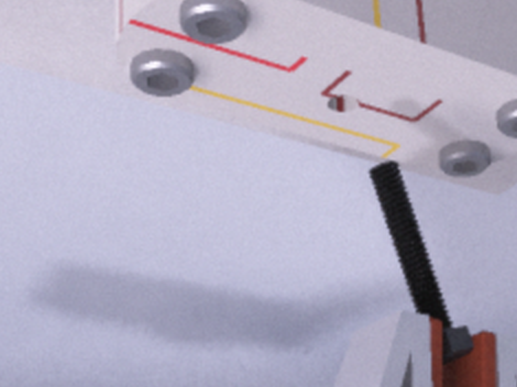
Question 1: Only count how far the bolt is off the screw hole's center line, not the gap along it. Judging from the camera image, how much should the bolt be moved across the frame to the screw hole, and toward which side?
3.3 mm toward the left
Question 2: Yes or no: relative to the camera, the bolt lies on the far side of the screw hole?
No
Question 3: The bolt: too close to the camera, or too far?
Too close
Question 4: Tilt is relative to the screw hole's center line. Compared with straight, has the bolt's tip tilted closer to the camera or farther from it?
Closer to the camera.
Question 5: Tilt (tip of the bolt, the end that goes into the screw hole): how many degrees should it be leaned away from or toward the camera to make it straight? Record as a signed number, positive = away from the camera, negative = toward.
10.9°
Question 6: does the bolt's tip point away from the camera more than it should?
no
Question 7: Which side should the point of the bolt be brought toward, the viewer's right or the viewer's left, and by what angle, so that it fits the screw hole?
The viewer's right, 13.4°
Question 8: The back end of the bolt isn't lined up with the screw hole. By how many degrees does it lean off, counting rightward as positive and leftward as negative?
+13.4°
